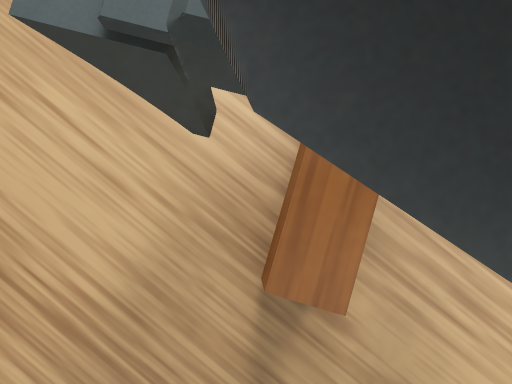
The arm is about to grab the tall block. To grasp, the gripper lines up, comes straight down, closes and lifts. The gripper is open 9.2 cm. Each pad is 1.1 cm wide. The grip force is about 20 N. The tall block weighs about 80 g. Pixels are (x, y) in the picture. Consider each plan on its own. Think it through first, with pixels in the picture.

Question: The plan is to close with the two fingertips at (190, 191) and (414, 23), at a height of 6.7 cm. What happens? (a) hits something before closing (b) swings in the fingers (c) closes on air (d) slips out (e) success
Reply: Way in: clear.
The fingers overlap it by 2.4 cm from their tips.
They meet a corner or a slope.
That's too steep for friction to hold.
Answer: d

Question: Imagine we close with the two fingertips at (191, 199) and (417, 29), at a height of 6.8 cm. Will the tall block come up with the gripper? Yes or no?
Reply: Way in: clear.
The fingers overlap it by 2.3 cm from their tips.
They meet a corner or a slope.
That's too steep for friction to hold.
Answer: No
